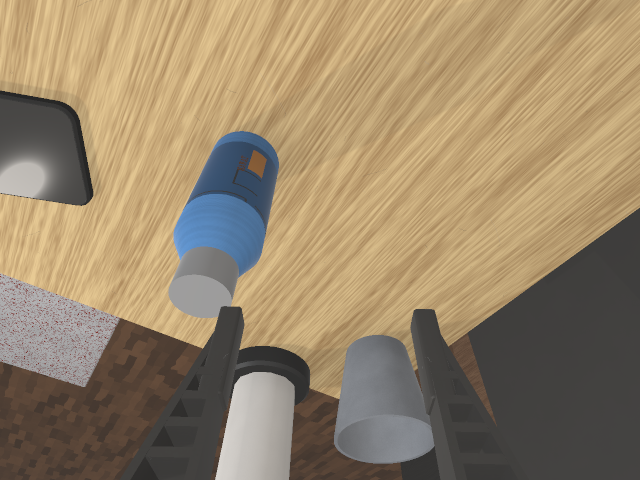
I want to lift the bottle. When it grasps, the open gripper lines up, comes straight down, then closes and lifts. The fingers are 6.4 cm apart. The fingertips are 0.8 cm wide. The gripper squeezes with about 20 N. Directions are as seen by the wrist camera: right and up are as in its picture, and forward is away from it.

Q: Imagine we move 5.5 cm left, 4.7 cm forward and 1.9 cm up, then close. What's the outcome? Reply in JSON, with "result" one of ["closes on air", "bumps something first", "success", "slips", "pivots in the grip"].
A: {"result": "success"}

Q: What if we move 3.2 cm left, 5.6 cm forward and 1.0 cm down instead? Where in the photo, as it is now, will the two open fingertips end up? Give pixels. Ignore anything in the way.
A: [201, 315] and [325, 317]

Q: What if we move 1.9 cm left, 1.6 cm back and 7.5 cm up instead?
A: [178, 105] and [365, 105]

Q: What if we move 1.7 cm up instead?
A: [243, 272] and [411, 274]

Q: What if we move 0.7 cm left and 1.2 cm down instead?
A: [224, 348] and [392, 351]
